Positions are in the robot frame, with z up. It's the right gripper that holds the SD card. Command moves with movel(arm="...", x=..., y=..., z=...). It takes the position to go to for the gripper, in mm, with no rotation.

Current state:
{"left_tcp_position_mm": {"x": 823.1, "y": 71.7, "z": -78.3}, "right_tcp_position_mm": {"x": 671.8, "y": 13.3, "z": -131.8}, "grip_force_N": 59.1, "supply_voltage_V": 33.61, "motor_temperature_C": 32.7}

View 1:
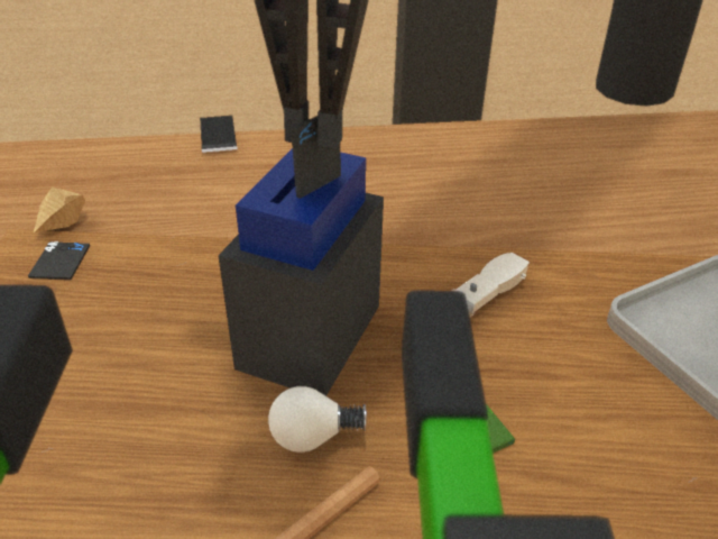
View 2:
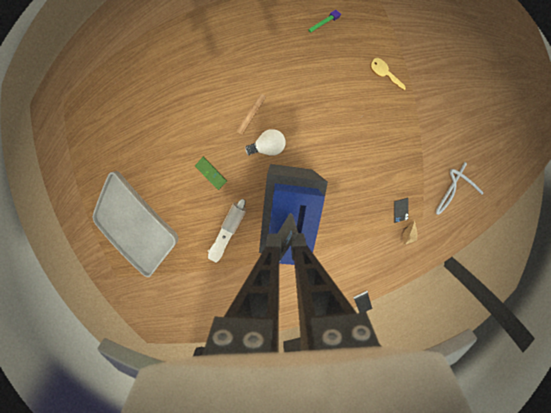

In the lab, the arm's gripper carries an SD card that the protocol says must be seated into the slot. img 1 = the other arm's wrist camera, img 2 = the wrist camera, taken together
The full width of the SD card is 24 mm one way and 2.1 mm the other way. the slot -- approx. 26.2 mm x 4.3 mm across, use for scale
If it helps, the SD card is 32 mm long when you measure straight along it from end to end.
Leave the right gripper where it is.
movel(arm="right", x=671.8, y=13.3, z=-131.8)

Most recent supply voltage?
33.61 V

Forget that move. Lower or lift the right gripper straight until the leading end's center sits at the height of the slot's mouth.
movel(arm="right", x=671.8, y=13.3, z=-132.3)
